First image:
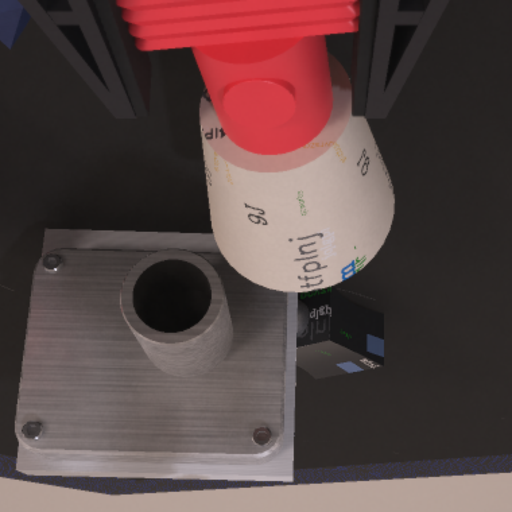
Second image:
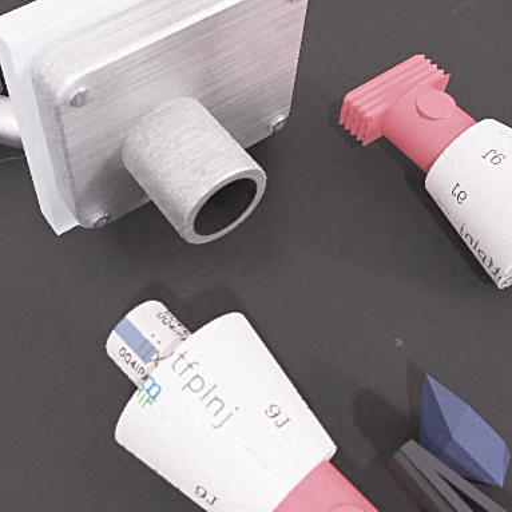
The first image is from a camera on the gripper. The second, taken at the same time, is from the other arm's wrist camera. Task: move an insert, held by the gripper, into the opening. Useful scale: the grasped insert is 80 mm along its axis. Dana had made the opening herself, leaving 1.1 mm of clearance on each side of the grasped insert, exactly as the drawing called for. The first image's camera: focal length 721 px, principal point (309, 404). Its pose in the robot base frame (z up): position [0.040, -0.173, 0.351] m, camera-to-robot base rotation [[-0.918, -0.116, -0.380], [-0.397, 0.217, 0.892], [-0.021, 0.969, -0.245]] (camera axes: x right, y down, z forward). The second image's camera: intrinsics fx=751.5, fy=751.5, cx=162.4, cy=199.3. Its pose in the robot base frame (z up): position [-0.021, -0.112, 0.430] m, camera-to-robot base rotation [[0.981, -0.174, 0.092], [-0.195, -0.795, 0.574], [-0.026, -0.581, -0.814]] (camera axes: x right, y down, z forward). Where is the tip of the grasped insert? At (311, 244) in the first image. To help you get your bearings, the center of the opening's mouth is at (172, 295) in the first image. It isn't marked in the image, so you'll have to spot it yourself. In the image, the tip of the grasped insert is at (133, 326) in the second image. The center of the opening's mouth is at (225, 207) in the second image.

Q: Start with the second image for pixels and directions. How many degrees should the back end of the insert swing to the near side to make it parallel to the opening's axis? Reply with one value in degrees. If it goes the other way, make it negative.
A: 3

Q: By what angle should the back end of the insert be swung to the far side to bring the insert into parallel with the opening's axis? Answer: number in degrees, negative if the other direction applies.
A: -3

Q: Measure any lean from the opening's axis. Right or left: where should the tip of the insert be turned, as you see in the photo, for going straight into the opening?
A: right

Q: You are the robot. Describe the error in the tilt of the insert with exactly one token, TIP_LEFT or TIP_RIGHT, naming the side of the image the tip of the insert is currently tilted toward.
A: TIP_LEFT

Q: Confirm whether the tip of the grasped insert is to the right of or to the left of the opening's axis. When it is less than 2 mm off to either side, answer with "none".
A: left
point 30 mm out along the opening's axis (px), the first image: (147, 235)
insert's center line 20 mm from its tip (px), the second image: (194, 390)
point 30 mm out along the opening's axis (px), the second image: (308, 302)
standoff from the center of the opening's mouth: 9.7 mm
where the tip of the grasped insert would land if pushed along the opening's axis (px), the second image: (110, 294)
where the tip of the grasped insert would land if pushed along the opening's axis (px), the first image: (310, 263)

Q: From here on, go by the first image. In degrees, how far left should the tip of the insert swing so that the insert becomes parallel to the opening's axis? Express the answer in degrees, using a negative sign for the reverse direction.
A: 8

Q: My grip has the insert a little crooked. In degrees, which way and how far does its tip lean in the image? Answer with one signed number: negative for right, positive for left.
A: -8°
